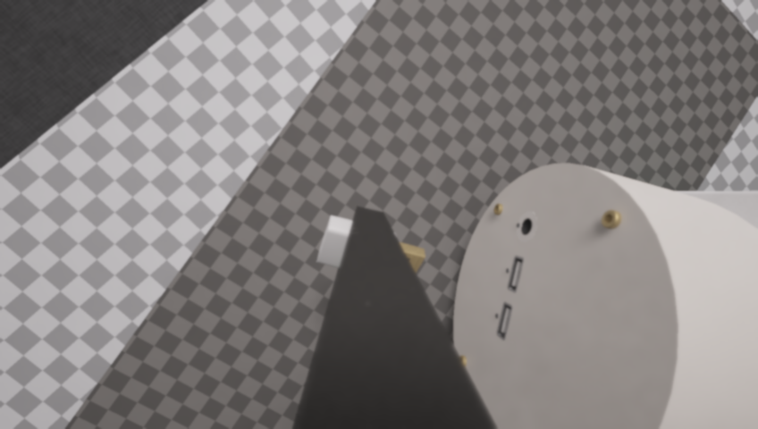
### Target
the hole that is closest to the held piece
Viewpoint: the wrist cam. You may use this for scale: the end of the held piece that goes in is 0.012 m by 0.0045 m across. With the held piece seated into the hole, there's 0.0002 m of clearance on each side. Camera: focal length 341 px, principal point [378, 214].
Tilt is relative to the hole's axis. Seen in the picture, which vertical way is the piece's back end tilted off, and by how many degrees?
Up, 3°
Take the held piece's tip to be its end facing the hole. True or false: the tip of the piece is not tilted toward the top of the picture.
True
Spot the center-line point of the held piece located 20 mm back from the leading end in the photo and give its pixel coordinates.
[367, 250]
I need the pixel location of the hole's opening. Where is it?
[515, 273]
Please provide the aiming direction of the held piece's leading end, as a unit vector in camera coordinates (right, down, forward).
[0.94, 0.27, 0.19]
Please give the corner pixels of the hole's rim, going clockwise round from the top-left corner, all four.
[515, 257], [522, 259], [515, 291], [508, 287]
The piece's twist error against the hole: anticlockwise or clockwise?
The twist error is clockwise.
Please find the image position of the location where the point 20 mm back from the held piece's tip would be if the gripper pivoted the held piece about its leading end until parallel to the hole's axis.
[366, 253]
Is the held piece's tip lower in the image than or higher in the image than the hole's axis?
Lower
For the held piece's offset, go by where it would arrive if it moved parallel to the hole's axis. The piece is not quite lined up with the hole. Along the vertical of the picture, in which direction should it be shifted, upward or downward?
Upward
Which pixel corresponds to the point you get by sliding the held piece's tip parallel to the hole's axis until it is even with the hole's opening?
[513, 282]
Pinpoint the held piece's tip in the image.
[418, 263]
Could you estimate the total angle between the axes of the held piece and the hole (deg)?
3
